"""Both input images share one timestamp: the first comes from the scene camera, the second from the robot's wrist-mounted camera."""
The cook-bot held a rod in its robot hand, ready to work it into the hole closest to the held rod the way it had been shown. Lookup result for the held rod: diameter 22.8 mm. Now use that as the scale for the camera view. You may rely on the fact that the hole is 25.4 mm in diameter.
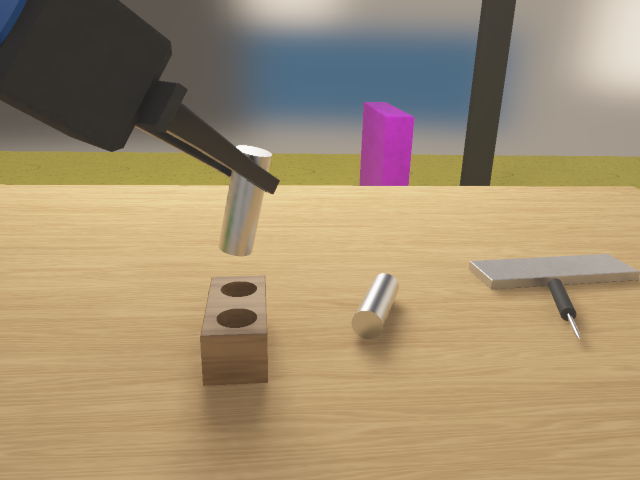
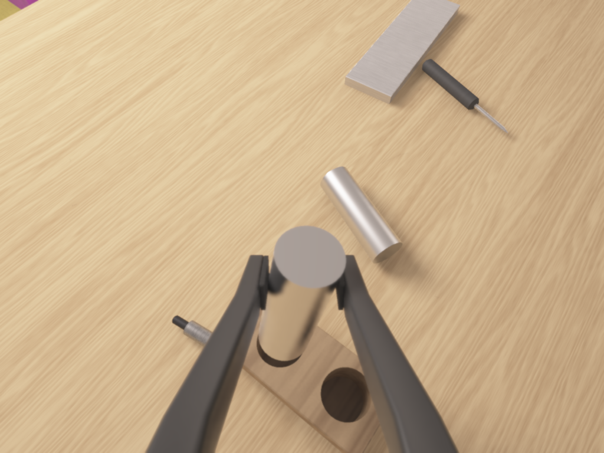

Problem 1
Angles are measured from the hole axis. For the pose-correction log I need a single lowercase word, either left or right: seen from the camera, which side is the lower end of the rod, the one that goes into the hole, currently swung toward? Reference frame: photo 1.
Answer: left

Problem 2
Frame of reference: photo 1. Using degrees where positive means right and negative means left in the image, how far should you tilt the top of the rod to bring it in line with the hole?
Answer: -11.5°

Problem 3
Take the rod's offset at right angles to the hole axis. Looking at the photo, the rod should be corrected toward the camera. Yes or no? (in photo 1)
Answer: No

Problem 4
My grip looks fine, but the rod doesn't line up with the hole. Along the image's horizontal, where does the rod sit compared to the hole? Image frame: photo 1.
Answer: To the left of it.

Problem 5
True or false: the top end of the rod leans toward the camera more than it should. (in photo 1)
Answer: True

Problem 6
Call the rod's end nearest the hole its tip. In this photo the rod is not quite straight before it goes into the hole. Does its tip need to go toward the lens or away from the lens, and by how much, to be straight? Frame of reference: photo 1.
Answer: Toward the lens, 3.1°

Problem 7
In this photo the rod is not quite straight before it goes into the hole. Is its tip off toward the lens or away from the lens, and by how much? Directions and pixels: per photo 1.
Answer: Away from the lens, 3.1°
